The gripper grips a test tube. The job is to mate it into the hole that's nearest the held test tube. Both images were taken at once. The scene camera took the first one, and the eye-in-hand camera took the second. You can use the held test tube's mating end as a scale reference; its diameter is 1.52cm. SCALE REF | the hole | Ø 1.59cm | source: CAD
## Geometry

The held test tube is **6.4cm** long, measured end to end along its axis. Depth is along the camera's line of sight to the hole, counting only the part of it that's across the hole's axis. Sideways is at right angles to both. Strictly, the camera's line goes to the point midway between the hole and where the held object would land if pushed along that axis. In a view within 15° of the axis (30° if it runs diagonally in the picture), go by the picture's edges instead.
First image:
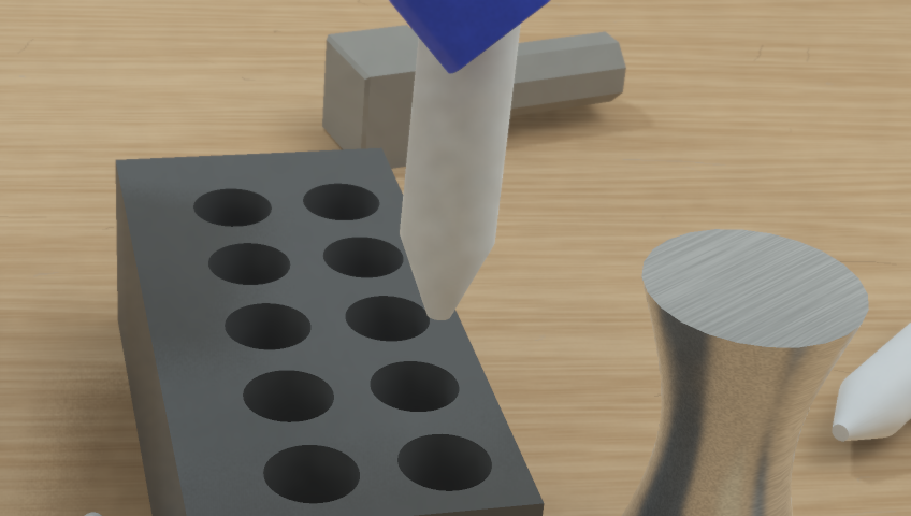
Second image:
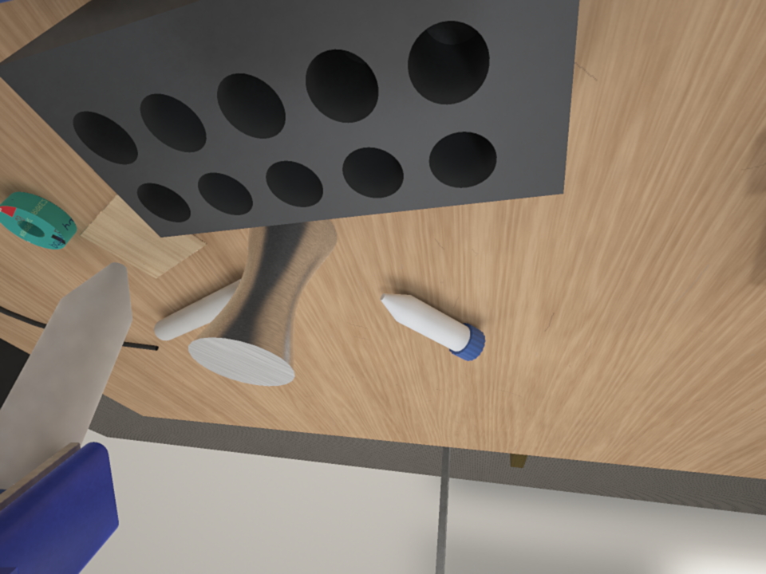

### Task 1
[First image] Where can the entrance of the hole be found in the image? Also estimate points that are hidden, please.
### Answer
(444, 461)

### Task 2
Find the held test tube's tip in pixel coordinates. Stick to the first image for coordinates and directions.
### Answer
(438, 315)

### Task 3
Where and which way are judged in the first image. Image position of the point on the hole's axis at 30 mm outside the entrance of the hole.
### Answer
(458, 310)

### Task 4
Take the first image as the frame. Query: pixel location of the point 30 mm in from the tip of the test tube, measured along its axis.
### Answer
(457, 139)

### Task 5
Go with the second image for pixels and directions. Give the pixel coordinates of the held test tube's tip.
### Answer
(118, 266)

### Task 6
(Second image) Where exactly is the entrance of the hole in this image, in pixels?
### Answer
(164, 203)

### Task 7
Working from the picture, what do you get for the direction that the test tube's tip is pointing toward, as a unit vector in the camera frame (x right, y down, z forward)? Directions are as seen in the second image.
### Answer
[0.00, -0.82, 0.57]

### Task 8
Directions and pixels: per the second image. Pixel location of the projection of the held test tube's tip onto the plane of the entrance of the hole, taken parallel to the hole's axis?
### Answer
(166, 196)

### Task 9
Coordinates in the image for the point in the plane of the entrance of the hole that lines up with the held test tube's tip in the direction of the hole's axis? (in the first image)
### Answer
(426, 452)

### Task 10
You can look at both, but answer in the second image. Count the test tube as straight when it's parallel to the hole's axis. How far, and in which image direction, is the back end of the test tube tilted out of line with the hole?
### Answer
6.8° to the right

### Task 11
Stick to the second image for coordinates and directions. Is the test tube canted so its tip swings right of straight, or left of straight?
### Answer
Left

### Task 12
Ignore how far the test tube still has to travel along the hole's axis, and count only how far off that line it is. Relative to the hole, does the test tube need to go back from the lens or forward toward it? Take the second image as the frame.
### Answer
Back from the lens, 3.7 mm.

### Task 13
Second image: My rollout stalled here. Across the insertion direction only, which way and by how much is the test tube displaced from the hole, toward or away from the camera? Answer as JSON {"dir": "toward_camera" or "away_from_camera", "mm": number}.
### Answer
{"dir": "toward_camera", "mm": 3.7}
